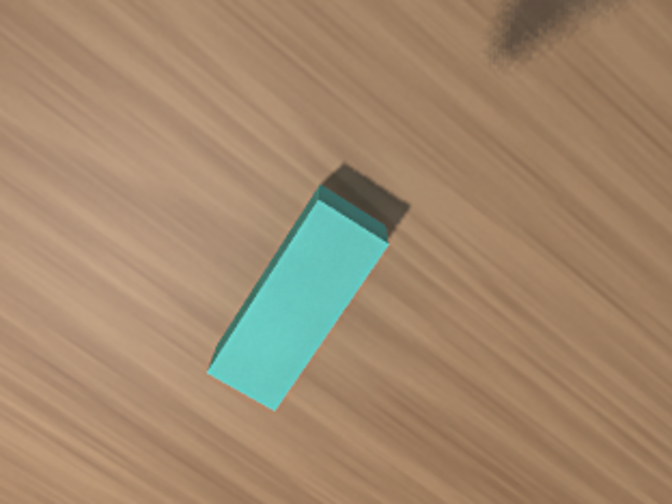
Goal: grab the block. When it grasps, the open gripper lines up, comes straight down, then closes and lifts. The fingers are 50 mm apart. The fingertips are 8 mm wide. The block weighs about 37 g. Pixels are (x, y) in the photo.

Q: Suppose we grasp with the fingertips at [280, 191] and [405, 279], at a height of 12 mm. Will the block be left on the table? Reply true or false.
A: false
